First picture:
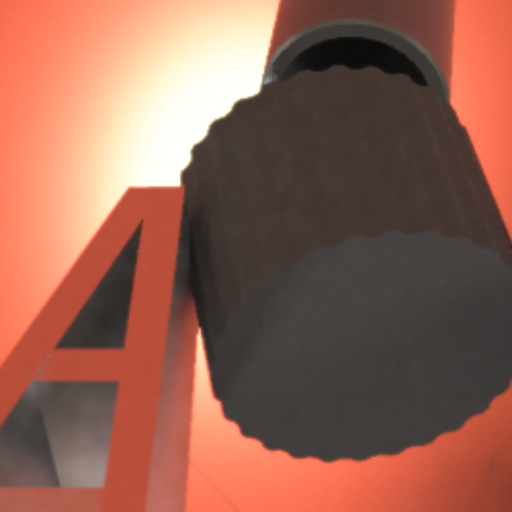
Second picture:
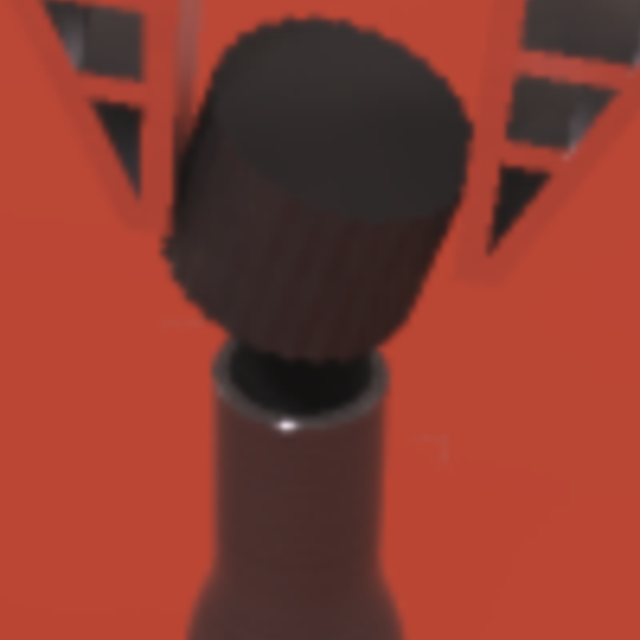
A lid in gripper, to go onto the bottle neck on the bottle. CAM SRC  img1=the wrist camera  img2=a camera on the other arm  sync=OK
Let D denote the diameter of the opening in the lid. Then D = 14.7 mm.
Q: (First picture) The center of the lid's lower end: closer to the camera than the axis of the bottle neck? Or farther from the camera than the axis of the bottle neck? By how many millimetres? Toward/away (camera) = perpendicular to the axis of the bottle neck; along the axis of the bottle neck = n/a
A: 0.2 mm farther

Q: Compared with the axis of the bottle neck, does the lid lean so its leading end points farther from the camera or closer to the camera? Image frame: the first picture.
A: Closer

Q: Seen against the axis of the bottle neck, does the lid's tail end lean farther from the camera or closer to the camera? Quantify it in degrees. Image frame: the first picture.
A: 5 deg farther

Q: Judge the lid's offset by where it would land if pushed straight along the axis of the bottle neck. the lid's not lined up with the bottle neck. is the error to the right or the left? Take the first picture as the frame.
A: to the left

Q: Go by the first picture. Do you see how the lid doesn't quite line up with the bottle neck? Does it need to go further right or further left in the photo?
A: It needs to go further right.

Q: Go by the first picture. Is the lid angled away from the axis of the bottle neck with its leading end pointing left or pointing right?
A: Left
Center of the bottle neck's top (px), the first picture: (354, 106)
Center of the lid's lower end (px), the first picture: (326, 189)
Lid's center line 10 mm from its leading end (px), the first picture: (357, 292)
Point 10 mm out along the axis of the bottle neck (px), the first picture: (343, 184)
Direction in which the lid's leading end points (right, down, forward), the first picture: [-0.21, -0.72, 0.66]
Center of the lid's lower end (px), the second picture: (289, 259)
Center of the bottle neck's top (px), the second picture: (300, 368)
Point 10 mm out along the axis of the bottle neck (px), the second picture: (302, 266)
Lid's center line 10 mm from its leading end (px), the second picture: (325, 169)
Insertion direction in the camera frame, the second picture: [-0.07, 0.67, 0.74]
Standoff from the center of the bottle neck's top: 10.6 mm
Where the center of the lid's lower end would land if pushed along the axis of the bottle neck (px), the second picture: (287, 367)
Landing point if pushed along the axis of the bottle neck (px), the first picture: (339, 106)

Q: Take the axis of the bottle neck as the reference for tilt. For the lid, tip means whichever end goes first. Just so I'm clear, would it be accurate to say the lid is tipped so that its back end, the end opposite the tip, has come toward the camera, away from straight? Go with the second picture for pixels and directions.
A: Yes

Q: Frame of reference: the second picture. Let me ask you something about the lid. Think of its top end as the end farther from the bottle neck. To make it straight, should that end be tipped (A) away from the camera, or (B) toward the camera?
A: A
